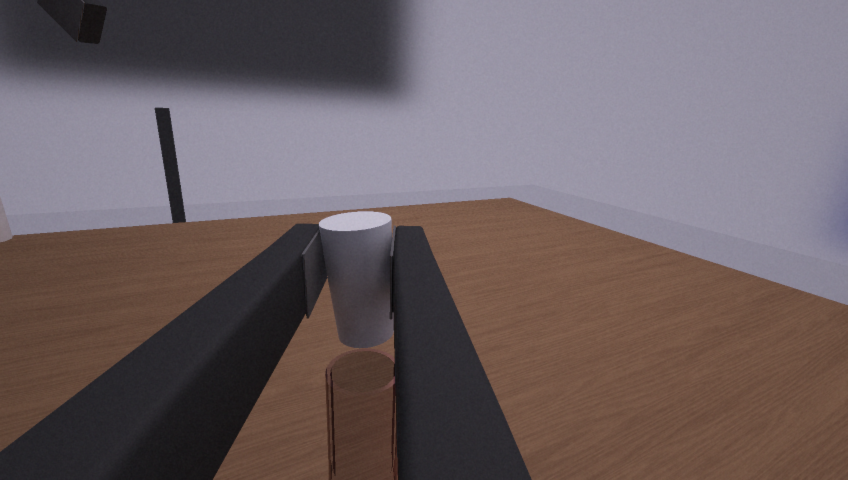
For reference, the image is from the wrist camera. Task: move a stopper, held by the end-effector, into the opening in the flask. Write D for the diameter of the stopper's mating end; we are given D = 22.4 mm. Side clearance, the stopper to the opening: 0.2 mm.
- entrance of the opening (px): [363, 370]
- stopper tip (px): [366, 332]
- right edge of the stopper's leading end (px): [393, 329]
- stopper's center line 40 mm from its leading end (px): [356, 227]
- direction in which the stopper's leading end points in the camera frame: [0.04, 0.95, 0.32]
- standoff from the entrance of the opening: 9 mm
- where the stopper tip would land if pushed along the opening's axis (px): [366, 354]
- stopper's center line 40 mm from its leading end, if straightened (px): [366, 227]
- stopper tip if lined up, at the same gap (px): [363, 346]
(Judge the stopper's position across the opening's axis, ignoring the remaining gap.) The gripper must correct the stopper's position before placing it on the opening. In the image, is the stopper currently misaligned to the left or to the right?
To the right
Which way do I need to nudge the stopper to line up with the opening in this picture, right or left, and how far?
Left, 1 mm
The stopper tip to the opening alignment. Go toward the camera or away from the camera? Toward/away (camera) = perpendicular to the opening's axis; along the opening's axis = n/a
toward
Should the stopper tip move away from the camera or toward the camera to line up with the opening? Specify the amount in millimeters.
toward, 9 mm
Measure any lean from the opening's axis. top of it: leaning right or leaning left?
left
